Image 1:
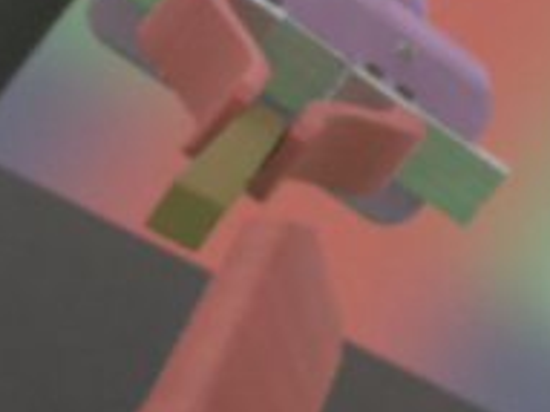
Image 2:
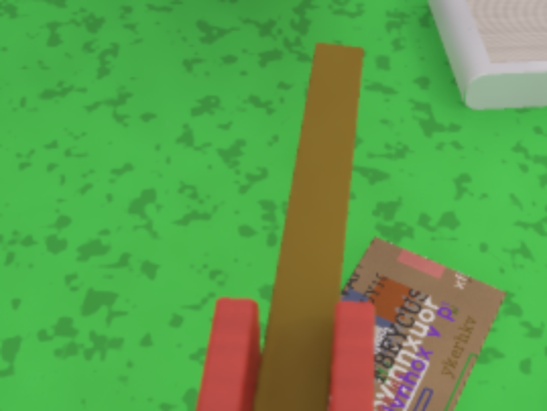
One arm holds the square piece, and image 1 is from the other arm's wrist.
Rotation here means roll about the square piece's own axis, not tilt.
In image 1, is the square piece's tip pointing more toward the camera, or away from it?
toward
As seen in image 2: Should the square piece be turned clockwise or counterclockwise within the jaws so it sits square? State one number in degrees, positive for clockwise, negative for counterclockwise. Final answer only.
-5
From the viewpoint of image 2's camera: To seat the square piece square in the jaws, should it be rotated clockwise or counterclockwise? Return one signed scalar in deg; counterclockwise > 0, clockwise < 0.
+5
